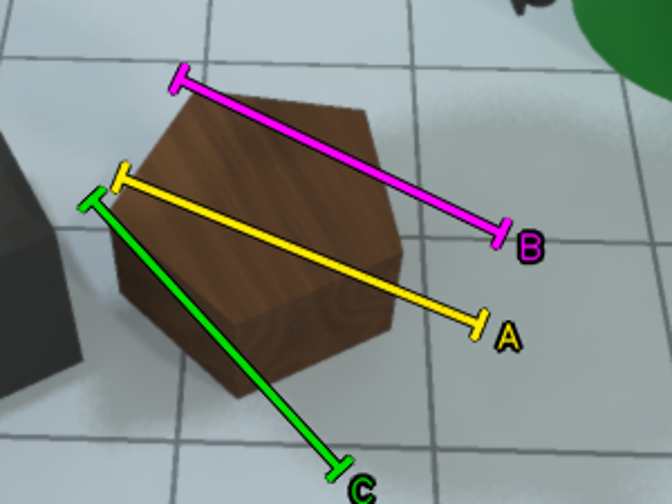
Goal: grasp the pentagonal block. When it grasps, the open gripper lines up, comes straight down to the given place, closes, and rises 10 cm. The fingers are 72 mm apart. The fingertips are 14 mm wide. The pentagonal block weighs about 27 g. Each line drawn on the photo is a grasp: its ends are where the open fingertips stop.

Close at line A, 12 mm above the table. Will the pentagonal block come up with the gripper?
Yes.
